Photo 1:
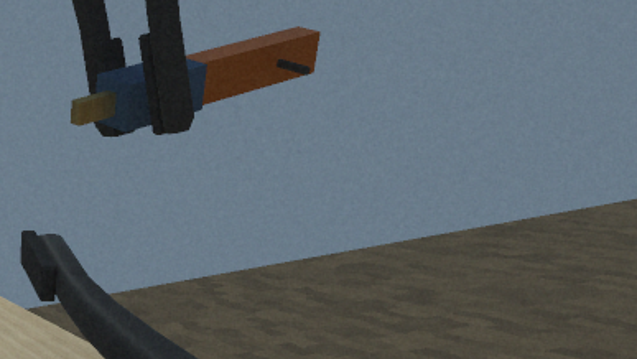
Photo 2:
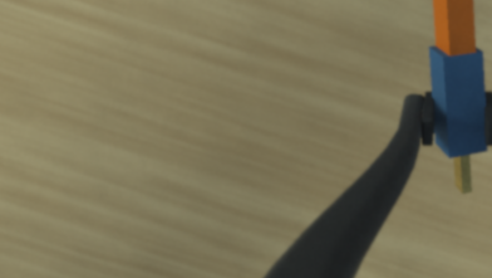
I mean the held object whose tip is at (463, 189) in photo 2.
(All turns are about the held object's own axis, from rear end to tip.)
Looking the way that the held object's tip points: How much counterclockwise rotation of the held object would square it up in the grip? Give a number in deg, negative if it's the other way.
-19

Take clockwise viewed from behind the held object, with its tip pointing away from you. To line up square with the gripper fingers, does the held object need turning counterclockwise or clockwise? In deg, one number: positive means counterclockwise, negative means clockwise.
-19
